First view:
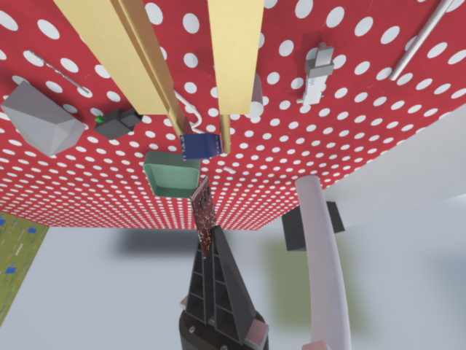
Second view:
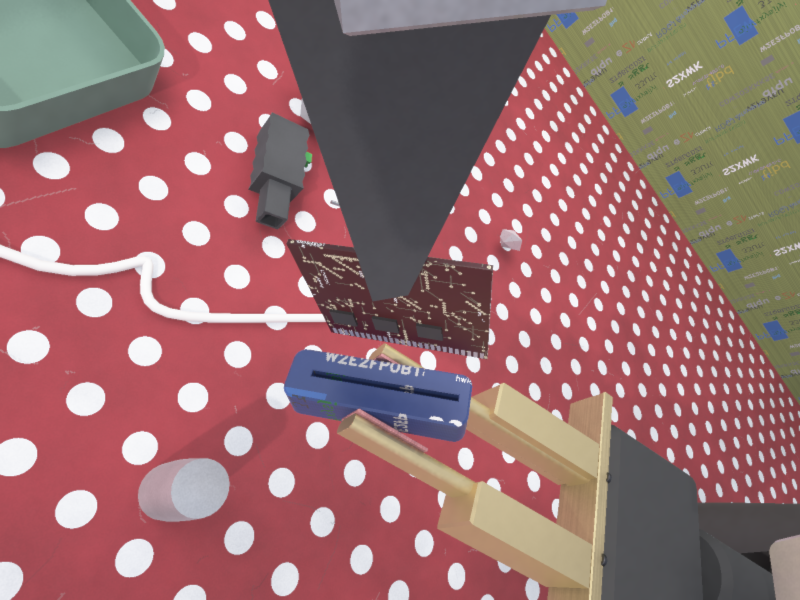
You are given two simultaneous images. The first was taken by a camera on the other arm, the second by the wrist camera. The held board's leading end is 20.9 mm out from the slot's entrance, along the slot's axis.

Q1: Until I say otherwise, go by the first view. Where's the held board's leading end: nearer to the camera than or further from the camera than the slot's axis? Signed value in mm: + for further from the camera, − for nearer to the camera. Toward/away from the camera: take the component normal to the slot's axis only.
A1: -5.5
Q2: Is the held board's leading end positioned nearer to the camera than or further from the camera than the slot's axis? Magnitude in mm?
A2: nearer, 5.5 mm
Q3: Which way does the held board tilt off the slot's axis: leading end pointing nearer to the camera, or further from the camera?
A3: nearer
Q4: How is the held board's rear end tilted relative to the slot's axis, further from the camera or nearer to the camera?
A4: further
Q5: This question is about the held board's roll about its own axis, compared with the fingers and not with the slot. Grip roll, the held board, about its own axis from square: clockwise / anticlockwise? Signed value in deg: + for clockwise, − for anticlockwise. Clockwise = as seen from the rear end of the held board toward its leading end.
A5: 26
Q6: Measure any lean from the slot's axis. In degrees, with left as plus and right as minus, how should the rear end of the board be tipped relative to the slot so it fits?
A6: +5°
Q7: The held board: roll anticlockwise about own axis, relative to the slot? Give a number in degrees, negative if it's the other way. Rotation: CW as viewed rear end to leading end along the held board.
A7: -3
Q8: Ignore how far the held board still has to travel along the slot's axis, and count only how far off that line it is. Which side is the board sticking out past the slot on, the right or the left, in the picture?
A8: left
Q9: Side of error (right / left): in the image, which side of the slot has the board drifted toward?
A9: Left
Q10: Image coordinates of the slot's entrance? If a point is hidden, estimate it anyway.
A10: [207, 155]
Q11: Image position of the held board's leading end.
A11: [200, 183]
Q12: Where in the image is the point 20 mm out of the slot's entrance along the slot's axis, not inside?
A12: [210, 179]
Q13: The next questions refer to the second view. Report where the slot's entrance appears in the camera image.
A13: [383, 384]
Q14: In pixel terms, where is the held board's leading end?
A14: [406, 343]
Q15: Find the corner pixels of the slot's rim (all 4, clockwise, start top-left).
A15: [312, 369], [458, 394], [457, 400], [310, 375]
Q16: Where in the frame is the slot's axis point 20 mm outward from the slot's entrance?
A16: [380, 358]
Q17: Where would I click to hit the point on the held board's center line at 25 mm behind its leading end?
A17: [397, 304]
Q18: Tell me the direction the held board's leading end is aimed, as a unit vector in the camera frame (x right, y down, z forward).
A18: [0.12, 0.53, 0.84]
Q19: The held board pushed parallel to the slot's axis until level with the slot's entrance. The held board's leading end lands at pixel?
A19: [407, 372]
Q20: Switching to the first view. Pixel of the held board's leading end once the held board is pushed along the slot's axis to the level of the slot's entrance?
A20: [197, 157]
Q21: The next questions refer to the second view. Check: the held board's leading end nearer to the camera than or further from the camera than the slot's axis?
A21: further
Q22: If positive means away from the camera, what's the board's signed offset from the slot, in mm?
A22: +4.2 mm
